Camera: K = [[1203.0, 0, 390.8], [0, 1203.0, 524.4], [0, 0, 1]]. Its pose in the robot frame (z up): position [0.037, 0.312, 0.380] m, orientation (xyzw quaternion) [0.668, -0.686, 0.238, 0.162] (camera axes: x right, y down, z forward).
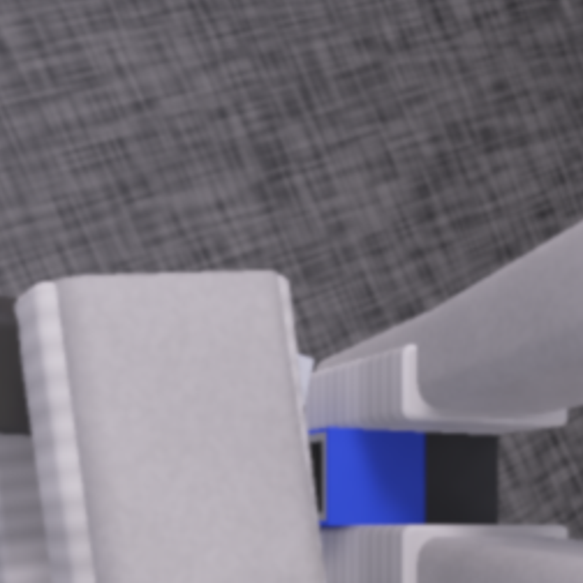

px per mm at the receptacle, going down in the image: 8.3
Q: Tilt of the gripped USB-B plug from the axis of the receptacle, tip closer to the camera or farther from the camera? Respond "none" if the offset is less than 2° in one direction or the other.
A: farther
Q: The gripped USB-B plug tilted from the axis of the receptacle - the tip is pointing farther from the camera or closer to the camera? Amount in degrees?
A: 14° farther
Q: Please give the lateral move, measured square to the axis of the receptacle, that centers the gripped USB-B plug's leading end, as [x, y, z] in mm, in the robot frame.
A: [-6.4, -1.1, -17.5]
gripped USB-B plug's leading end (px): (286, 390)
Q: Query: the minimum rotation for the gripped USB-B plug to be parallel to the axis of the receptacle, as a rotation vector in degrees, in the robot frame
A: [-14, 0, -2]
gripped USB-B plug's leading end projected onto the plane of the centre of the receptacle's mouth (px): (375, 395)
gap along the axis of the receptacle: 10.5 mm
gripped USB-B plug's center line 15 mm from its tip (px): (162, 378)
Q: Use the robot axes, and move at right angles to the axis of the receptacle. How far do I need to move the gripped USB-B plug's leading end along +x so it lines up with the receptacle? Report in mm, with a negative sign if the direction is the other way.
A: -6.4
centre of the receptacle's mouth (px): (308, 477)
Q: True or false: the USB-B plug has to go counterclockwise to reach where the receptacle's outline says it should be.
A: True.
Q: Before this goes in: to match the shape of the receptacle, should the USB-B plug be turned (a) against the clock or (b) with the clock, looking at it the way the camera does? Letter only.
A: a
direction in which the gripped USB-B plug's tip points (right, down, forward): [0.72, 0.00, 0.69]
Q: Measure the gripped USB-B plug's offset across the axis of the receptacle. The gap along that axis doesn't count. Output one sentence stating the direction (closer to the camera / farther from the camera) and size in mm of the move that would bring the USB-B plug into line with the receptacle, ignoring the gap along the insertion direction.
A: Move it 16.0 mm farther from the camera.
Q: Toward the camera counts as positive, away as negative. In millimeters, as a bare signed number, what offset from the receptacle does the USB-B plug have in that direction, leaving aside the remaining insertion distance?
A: 16.0
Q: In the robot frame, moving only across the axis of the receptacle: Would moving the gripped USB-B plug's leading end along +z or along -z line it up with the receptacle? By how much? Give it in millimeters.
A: 17.5 mm -z
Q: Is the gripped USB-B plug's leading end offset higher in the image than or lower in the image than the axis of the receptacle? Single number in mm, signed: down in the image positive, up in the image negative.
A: -9.6
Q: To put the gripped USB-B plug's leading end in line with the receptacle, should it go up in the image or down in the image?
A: down
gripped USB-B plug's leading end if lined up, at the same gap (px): (226, 475)
